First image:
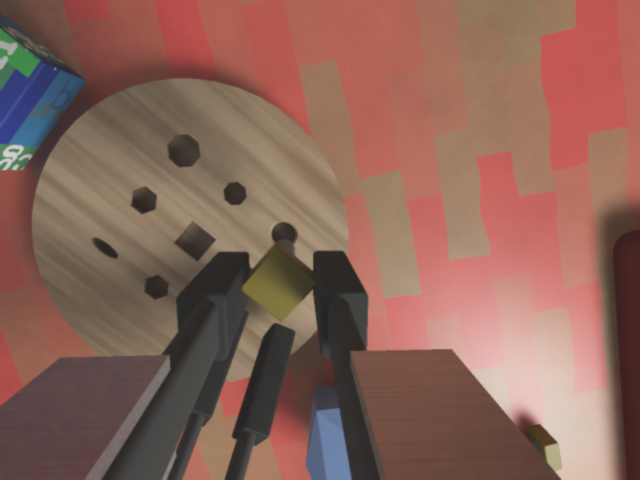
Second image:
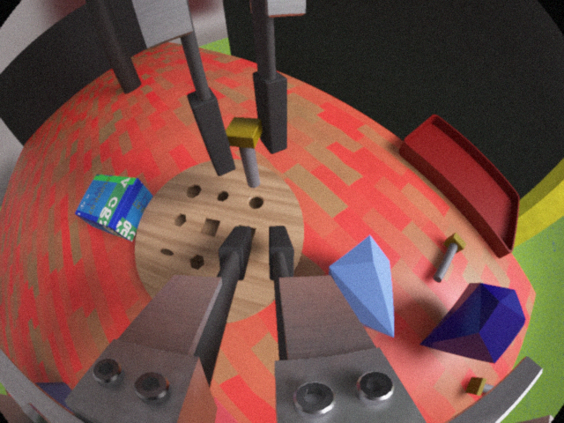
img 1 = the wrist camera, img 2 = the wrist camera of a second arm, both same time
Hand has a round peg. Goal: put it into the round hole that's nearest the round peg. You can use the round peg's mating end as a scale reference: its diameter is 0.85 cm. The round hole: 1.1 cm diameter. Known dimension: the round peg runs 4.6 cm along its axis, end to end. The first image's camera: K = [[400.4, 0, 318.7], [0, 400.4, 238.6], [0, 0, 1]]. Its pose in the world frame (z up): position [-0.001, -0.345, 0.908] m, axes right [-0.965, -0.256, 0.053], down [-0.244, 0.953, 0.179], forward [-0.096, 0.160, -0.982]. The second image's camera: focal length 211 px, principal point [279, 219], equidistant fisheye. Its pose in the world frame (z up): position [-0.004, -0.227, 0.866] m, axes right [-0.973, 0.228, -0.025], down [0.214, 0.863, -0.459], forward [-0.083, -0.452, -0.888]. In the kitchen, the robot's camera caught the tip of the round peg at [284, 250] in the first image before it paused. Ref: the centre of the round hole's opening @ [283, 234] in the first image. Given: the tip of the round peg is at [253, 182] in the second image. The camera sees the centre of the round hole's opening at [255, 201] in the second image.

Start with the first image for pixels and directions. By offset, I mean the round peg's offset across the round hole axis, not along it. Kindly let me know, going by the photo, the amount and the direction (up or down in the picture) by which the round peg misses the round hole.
Down, 1.9 mm
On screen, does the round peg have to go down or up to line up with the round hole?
Up
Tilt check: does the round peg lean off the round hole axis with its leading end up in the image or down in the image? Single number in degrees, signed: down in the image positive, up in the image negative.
0
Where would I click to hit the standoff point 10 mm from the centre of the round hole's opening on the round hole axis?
[282, 238]
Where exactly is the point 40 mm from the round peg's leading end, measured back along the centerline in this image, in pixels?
[279, 279]
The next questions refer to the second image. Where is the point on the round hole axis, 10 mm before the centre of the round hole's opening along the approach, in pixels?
[253, 194]
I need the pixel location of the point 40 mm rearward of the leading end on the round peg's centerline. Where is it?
[244, 135]
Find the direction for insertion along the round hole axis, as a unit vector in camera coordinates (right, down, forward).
[0.02, 0.46, 0.89]
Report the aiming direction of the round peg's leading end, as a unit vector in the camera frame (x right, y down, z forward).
[0.02, 0.46, 0.89]
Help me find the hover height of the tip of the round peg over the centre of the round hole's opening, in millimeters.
25.2 mm
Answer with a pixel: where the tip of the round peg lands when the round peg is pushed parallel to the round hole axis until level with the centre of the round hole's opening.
[258, 203]
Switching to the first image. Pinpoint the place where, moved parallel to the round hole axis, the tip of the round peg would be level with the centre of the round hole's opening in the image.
[286, 238]
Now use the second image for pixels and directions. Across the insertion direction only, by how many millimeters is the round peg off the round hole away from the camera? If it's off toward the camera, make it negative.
-1.5 mm
